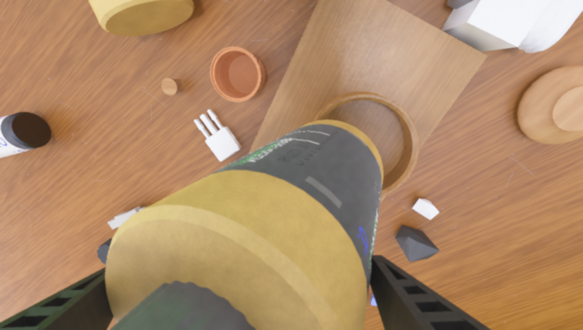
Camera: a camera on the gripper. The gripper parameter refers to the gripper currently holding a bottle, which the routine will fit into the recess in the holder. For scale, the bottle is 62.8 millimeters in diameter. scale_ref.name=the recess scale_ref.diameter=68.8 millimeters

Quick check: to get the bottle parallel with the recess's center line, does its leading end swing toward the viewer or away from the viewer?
Toward
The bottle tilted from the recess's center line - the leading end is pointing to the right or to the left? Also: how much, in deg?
Right, 12.1°
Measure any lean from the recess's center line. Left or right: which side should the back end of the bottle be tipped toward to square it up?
Right
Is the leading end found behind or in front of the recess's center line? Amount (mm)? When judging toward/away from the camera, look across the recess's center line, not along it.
Behind, 0.5 mm
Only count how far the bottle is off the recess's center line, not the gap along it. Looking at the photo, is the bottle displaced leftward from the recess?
Yes
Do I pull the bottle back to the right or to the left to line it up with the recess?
right
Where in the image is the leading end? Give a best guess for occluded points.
[328, 171]
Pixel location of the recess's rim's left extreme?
[311, 159]
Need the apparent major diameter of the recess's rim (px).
103 px
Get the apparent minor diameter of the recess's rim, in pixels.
95 px
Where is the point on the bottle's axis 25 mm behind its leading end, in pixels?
[317, 186]
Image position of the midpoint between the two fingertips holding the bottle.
[250, 270]
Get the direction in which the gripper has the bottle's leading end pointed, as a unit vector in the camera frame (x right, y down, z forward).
[0.35, -0.29, 0.89]
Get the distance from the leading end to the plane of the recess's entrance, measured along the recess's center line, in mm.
28.2 mm
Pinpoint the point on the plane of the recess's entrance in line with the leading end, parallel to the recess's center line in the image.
[329, 157]
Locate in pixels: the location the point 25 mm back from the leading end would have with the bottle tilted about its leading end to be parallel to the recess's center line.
[328, 188]
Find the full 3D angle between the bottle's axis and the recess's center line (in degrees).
12.6°
